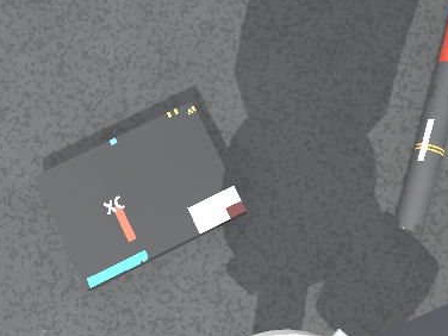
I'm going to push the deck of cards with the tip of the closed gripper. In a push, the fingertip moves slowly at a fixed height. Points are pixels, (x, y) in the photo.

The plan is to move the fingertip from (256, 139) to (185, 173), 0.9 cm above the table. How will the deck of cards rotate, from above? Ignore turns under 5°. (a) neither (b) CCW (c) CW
a
